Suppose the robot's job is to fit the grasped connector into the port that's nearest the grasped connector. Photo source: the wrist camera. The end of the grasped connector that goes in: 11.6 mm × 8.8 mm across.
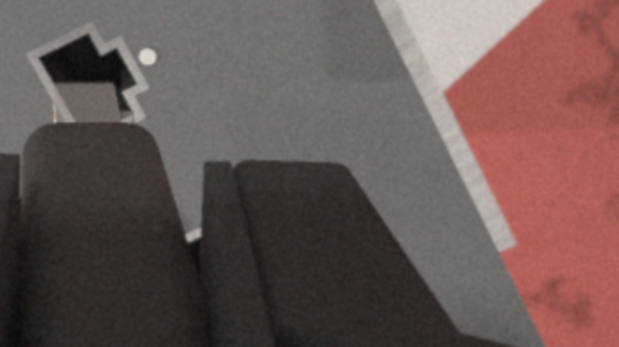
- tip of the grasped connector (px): (82, 132)
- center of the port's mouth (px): (86, 85)
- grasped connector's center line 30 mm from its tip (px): (100, 271)
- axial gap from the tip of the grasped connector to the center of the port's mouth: 13.7 mm
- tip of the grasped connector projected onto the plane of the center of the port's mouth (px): (86, 85)
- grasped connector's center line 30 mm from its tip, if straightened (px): (70, 285)
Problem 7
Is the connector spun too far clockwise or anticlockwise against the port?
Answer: clockwise
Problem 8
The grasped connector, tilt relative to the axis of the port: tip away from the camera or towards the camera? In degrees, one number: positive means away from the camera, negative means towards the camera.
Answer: 3
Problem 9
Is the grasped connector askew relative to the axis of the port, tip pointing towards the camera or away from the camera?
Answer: away
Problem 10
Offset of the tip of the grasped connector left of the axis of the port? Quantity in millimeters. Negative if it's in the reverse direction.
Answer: 0.0
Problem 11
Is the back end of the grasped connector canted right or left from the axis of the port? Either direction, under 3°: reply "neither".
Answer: right
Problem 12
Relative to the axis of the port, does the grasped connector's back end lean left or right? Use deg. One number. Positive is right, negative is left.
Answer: 5
